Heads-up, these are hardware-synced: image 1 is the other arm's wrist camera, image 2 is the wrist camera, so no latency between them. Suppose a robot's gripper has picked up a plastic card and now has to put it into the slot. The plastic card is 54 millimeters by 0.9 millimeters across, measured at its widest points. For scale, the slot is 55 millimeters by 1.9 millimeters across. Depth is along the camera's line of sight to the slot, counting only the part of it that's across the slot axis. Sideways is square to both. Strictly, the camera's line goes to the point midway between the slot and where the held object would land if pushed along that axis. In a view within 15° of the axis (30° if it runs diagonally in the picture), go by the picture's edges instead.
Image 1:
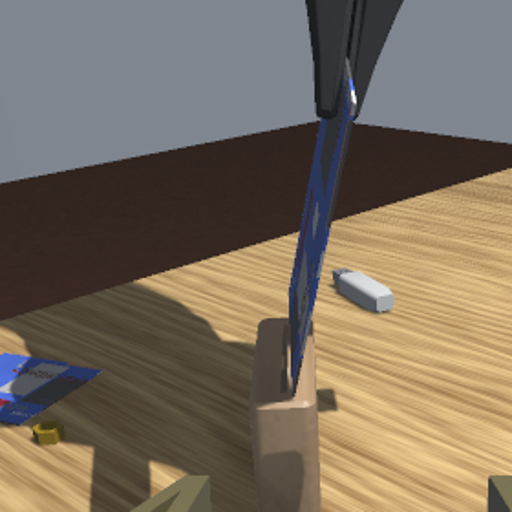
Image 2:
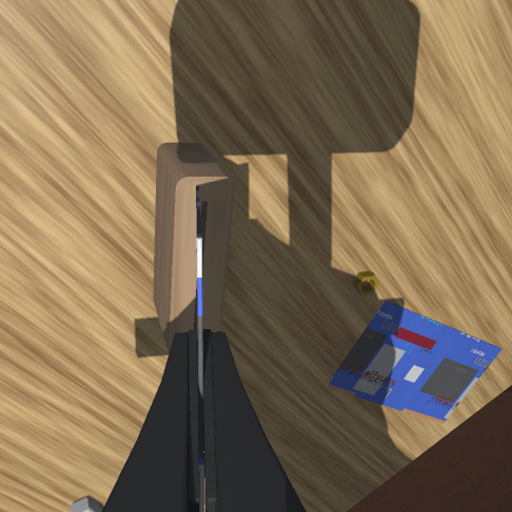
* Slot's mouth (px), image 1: (284, 355)
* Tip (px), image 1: (291, 341)
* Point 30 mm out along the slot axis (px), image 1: (279, 263)
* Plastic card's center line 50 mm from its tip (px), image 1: (320, 192)
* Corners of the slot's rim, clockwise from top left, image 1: (283, 324), (288, 324), (286, 391), (280, 392)
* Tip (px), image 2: (198, 269)
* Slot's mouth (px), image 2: (199, 276)
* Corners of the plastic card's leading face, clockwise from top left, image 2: (195, 189), (198, 189), (200, 343), (197, 343)
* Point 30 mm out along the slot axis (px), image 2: (221, 324)
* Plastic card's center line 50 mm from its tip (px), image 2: (199, 320)
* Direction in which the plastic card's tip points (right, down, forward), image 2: [-0.04, -0.23, 0.97]
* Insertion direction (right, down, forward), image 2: [-0.24, -0.44, 0.86]
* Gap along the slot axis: 7.4 mm
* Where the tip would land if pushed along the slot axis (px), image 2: (193, 259)
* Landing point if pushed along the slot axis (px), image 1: (292, 363)
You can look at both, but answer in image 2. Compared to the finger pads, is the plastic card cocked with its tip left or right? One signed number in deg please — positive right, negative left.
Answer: 0
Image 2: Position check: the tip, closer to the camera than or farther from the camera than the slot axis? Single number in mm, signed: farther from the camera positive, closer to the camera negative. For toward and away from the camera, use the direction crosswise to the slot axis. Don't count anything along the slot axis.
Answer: -7.3
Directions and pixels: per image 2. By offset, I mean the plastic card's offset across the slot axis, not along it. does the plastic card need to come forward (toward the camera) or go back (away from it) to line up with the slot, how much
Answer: back, 7.3 mm
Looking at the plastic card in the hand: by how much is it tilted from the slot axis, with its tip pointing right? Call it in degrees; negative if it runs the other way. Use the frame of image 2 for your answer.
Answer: 6
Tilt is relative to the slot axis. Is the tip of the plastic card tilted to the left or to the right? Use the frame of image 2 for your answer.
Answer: The tip is tilted to the right.
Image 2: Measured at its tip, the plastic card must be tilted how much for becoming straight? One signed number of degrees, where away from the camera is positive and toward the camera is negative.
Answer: -17°
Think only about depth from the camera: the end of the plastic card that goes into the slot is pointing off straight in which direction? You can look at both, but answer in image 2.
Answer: Away from the camera
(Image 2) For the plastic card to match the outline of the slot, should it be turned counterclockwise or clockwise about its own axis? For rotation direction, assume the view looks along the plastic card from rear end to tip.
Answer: Clockwise
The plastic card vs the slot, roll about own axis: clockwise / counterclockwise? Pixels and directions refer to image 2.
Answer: Counterclockwise
